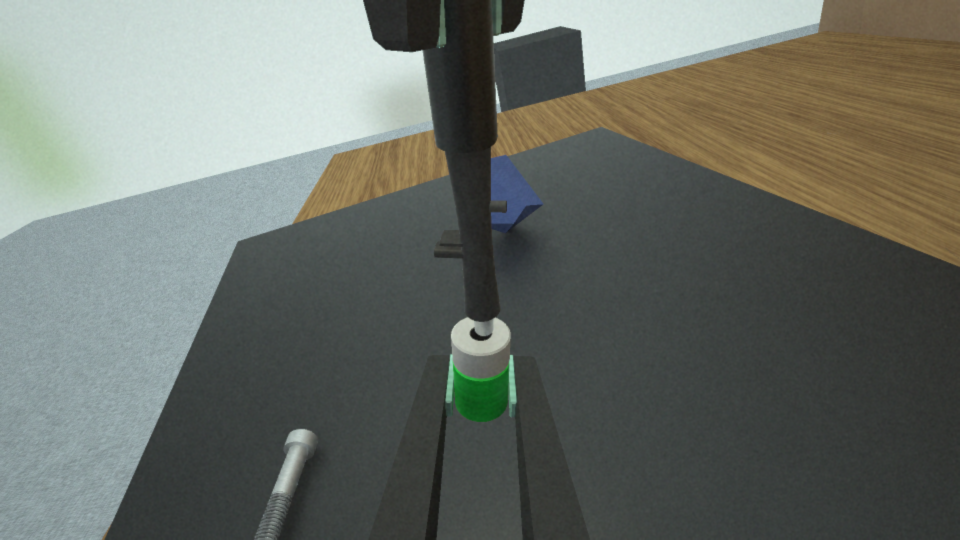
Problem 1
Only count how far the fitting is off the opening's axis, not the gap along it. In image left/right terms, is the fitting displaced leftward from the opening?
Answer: No
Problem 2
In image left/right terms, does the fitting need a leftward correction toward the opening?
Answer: Yes
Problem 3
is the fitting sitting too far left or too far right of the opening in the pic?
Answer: too far right
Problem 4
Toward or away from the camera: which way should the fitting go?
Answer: Away from the camera
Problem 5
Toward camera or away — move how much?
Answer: 1 mm away from the camera.
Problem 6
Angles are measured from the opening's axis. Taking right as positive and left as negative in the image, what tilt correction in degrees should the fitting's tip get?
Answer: -3°
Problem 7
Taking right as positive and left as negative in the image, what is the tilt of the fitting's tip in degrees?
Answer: 3°
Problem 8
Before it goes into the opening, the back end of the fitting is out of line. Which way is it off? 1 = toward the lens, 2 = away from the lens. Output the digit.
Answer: 1
